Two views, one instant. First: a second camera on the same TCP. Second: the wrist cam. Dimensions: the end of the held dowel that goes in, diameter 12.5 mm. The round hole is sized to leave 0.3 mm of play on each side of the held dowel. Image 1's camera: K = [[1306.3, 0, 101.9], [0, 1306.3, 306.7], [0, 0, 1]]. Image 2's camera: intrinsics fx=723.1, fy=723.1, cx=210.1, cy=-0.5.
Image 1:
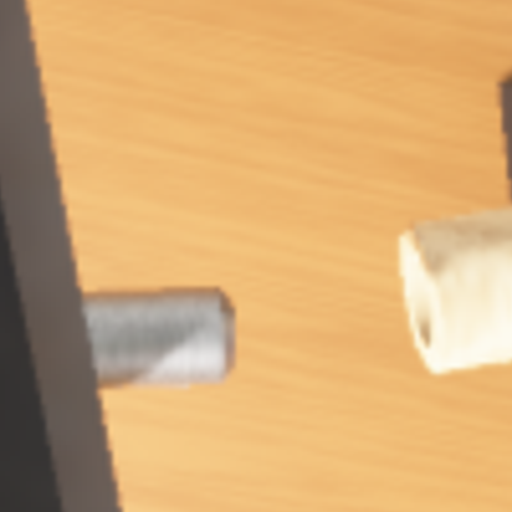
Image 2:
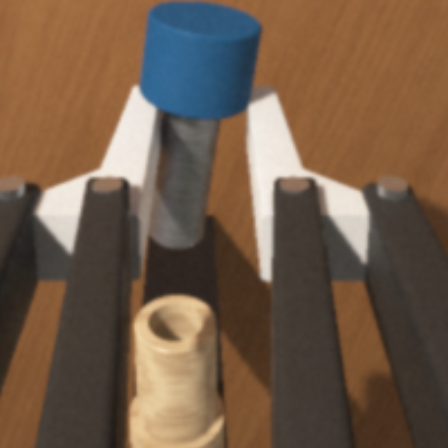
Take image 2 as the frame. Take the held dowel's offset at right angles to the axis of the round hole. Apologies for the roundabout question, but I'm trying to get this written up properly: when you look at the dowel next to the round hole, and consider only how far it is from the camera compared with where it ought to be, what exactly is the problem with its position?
It's too close to the camera

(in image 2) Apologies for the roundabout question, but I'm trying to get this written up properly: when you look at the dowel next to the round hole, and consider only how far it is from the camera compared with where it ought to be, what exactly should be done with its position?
Move it farther from the camera

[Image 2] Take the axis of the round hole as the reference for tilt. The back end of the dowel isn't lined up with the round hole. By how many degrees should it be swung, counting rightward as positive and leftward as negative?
-8°
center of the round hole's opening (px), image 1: (419, 298)
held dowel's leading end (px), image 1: (233, 334)
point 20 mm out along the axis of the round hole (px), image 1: (264, 324)
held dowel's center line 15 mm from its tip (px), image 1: (114, 338)
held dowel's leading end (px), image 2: (174, 237)
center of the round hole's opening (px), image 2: (175, 321)
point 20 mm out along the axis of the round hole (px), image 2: (174, 247)
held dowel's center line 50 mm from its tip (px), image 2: (204, 26)
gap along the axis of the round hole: 24.3 mm
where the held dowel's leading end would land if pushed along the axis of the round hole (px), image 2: (175, 329)
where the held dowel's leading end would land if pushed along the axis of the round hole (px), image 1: (424, 301)

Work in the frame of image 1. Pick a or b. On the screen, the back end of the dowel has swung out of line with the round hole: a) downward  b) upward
b

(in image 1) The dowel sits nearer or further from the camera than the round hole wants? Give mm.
Nearer, 2.5 mm.
